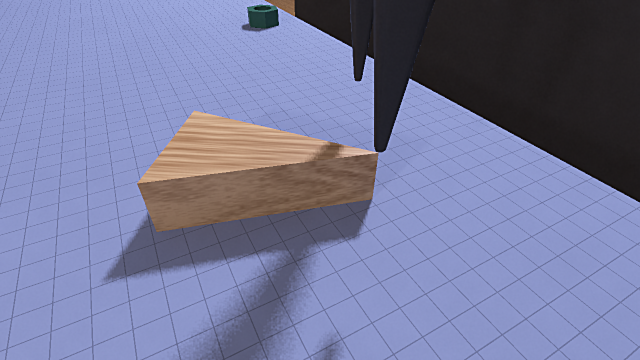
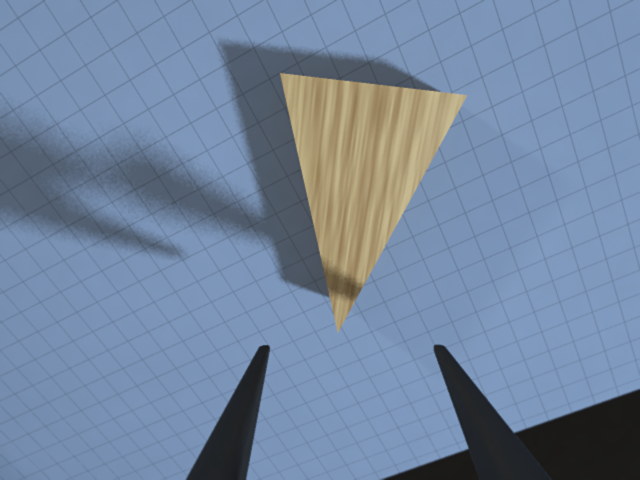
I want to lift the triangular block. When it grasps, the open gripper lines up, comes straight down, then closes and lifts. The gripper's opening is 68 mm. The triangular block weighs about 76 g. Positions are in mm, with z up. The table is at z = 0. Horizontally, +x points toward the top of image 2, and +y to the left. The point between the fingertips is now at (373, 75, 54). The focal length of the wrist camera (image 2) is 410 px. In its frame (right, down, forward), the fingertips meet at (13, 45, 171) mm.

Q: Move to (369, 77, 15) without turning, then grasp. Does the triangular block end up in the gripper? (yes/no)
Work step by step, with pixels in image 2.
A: Open fingertips: (276, 308) and (410, 307)
Their height above the table: 15 mm
Way in: clear.
The fingers overlap it by 17 mm from their tips.
Width at the pads: 3 mm
Once gripped, the pads press on it about 20° from head-on.
Weight: about 76 g
Center of mass: (357, 172), 70 mm horizontally from the middle of where it's gripped
The pads can hold that.
Answer: yes
